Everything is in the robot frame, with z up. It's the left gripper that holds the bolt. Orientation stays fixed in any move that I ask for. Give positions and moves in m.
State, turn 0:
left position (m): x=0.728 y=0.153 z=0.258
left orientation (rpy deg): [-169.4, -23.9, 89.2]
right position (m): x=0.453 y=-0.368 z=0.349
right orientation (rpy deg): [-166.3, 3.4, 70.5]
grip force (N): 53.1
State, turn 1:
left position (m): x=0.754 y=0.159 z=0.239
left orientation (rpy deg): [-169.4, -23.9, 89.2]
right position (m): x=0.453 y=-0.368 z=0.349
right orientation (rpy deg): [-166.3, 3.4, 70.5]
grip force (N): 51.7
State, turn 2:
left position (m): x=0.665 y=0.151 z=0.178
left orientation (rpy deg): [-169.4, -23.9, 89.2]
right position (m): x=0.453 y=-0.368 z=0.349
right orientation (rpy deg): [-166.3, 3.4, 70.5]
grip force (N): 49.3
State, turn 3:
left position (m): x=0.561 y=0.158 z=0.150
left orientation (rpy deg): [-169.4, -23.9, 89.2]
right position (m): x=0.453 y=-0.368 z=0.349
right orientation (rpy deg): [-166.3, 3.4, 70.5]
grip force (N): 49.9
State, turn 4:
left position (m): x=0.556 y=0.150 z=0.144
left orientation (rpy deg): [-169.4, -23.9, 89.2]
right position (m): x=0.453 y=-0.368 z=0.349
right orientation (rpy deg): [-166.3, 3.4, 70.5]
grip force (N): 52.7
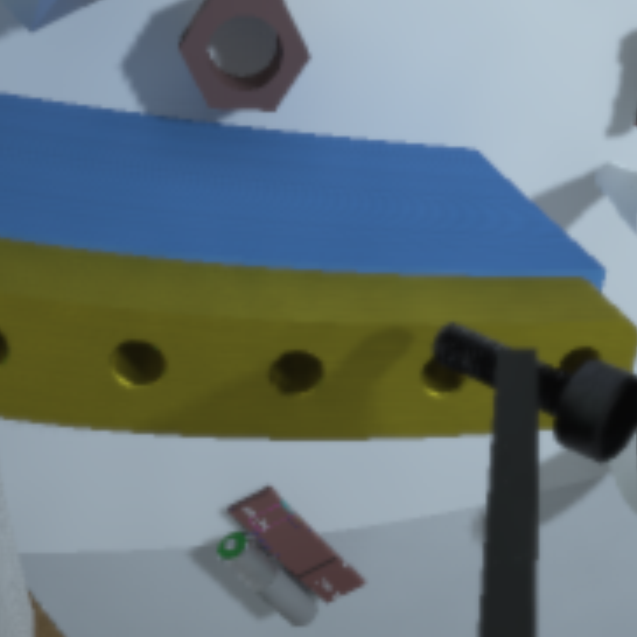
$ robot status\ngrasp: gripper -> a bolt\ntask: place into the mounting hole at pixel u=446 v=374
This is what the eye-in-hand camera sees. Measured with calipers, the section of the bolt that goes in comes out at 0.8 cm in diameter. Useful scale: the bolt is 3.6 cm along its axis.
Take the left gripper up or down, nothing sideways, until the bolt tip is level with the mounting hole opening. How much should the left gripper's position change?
x=0.000 y=0.000 z=-0.008
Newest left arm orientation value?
[-169.4, -23.9, 89.2]
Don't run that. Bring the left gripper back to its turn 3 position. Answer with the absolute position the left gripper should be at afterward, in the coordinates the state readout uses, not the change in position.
x=0.561 y=0.158 z=0.150
